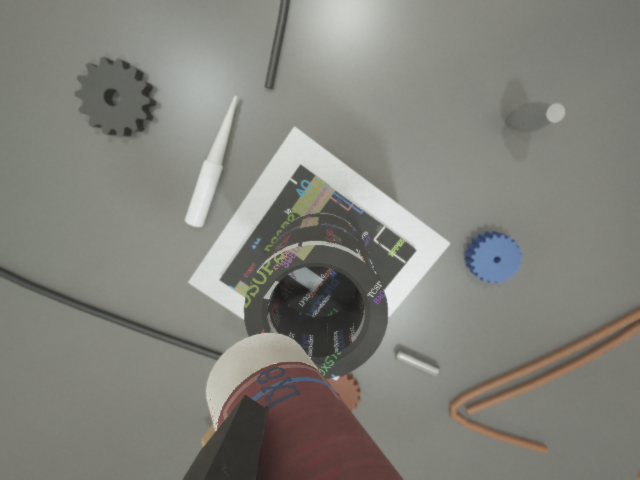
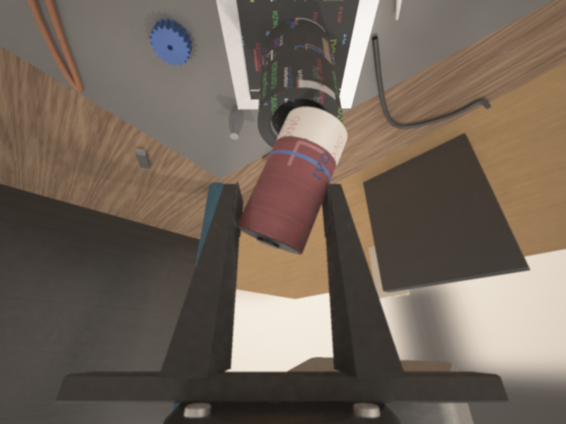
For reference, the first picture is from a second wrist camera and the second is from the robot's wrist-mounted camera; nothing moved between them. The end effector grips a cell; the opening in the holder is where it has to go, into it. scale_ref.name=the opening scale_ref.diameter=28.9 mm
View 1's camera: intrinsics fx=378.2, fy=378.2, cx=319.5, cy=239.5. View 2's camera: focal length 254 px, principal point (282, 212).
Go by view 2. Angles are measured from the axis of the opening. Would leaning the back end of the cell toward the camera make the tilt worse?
No

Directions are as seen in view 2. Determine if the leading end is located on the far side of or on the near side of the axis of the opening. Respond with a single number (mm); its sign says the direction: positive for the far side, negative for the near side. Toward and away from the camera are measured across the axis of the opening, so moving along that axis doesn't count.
-14.5

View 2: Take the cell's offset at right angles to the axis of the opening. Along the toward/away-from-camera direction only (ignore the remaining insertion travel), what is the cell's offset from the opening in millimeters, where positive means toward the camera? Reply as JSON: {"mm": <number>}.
{"mm": 14.5}
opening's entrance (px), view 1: (315, 315)
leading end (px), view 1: (259, 380)
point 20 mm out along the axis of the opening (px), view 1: (313, 349)
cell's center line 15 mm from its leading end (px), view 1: (279, 419)
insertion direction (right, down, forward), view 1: [0.02, -0.22, 0.97]
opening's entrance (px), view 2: (299, 125)
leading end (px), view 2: (316, 129)
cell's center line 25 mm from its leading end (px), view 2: (294, 181)
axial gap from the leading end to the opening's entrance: 18.8 mm
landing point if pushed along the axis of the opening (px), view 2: (314, 98)
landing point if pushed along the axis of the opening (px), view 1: (270, 343)
